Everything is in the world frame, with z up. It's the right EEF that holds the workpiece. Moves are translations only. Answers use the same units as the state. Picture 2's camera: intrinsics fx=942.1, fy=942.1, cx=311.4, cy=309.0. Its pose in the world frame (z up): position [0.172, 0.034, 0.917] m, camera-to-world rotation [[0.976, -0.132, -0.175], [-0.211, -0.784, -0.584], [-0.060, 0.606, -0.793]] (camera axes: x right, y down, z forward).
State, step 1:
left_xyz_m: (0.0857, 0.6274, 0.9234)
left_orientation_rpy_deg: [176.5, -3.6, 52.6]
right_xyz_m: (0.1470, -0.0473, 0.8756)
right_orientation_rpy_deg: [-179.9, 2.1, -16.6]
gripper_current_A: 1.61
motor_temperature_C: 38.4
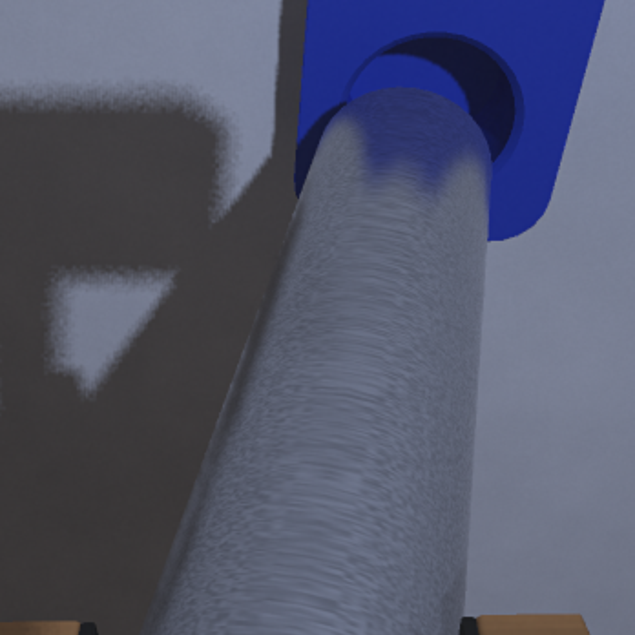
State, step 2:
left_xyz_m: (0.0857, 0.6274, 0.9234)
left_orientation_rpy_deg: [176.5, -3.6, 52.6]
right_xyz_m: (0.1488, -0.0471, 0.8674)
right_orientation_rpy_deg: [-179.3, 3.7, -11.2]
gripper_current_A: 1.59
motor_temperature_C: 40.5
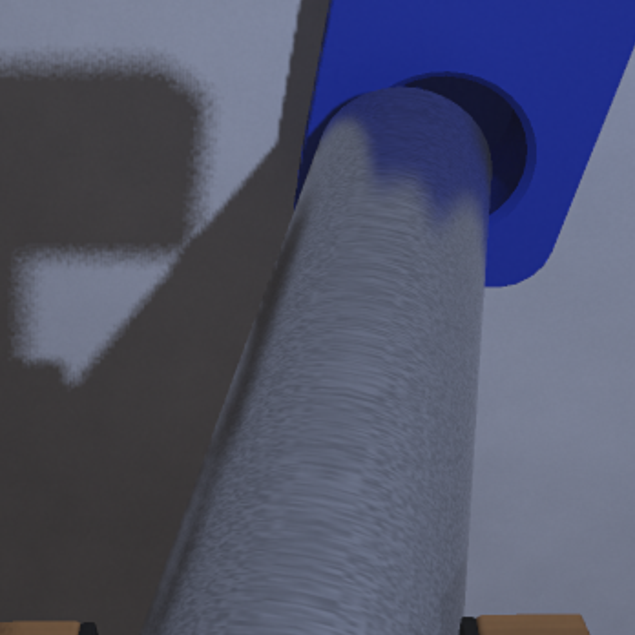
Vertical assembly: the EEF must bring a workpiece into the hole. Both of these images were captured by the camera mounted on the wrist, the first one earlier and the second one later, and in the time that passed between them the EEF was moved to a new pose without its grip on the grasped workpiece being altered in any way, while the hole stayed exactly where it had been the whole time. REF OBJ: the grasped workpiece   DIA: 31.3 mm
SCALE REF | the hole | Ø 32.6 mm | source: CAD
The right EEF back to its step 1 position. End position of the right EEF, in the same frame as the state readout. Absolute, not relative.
(0.1470, -0.0473, 0.8756)
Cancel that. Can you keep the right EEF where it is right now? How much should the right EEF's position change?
(0.0000, 0.0000, 0.0000)
